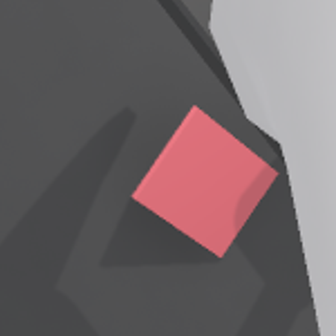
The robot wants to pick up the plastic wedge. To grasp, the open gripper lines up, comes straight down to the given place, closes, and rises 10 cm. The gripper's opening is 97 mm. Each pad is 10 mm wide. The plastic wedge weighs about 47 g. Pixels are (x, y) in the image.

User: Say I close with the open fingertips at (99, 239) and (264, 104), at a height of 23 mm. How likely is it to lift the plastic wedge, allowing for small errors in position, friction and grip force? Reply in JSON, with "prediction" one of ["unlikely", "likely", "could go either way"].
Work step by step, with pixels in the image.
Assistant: Way in: clear.
The fingers overlap it by 15 mm from their tips.
Width at the pads: 52 mm
Once gripped, the pads press on it about 20° from head-on.
Weight: about 47 g
Center of mass: (193, 175), 8 mm horizontally from the middle of where it's gripped
The pads can hold that.
Answer: {"prediction": "likely"}
